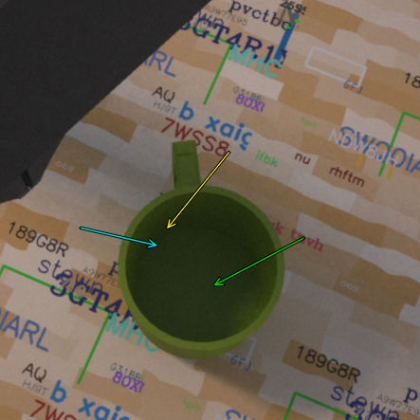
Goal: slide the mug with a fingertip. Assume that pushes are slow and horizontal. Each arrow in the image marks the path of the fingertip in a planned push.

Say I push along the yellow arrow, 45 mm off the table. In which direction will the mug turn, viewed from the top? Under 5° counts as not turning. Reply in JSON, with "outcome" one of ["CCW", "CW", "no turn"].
{"outcome": "CCW"}

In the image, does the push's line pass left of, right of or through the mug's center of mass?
Left of it

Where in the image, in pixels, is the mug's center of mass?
(196, 269)

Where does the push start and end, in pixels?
From (229, 152) to (167, 227)
